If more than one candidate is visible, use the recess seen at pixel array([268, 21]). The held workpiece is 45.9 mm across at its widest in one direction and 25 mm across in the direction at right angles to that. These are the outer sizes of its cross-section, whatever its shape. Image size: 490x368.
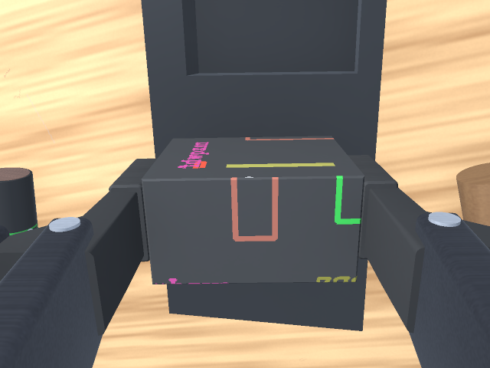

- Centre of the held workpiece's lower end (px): (252, 177)
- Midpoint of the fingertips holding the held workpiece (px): (252, 189)
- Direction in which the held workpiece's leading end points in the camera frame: [0.01, -0.33, 0.95]
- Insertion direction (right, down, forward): [0.18, -0.30, 0.94]
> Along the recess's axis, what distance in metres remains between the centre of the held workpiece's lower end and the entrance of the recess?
Unclear when looking along the axis: roughly 0.000 to 0.013 m. A side view would settle it.
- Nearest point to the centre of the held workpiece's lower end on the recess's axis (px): (265, 20)
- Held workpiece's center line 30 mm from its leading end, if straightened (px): (231, 215)
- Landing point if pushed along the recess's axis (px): (255, 172)
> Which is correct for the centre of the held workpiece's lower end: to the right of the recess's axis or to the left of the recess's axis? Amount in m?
Left, 0.003 m
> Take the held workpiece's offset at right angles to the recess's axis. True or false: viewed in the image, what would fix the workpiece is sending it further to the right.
True
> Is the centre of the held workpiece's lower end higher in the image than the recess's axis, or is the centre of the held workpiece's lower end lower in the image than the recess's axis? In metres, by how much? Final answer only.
Lower, 0.044 m
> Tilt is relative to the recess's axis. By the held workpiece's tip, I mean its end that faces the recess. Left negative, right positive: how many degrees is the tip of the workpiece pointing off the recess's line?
-10°
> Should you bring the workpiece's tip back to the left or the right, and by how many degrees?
The right, 10°
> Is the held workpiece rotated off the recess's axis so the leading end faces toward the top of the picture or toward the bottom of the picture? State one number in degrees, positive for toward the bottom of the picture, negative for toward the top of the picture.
-1
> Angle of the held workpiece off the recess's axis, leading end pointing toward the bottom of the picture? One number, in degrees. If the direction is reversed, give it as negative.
-1
